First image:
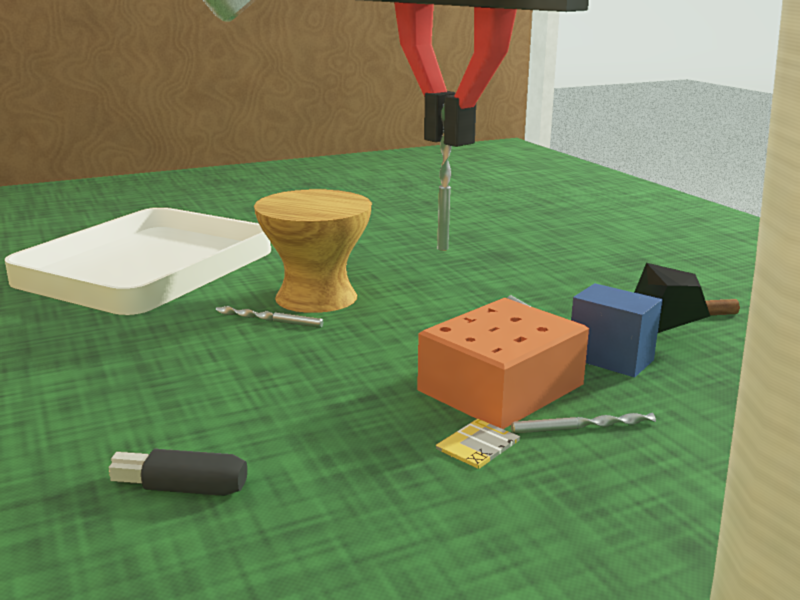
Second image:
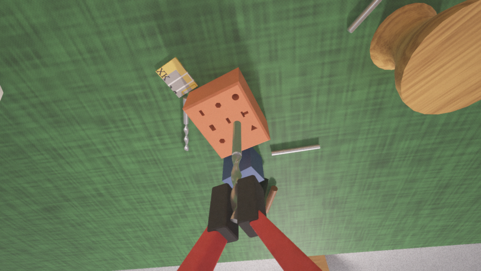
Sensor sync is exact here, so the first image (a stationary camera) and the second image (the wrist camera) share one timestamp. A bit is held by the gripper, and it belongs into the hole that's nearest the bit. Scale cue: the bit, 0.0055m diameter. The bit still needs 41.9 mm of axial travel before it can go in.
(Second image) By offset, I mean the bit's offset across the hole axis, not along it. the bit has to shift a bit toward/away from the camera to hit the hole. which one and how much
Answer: away, 1.9 mm
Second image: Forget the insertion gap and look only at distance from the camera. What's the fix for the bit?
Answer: Move it away from the camera.
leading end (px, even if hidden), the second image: (237, 123)
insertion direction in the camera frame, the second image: [-0.01, -0.61, 0.79]
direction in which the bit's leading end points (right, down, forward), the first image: [-0.01, 0.93, 0.38]
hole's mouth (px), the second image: (235, 97)
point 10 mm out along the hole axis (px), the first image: (445, 311)
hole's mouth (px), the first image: (445, 329)
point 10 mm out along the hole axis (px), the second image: (235, 102)
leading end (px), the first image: (442, 249)
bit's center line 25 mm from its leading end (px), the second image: (236, 148)
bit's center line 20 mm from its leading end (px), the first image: (443, 209)
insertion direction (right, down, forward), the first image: [-0.01, 0.93, 0.37]
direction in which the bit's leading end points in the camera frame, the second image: [-0.01, -0.61, 0.79]
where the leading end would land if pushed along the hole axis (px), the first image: (440, 328)
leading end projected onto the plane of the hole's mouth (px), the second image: (237, 95)
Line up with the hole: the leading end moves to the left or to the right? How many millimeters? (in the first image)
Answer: right, 2.3 mm
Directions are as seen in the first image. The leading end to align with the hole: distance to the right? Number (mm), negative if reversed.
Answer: 2.3
